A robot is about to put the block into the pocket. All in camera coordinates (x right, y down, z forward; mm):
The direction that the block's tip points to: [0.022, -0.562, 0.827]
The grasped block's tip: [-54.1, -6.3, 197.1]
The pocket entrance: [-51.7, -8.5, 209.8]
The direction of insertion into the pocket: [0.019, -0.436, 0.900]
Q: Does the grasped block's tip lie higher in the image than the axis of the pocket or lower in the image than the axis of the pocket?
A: Higher

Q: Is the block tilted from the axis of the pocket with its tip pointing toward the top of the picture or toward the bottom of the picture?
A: Up

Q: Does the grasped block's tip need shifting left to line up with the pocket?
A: No
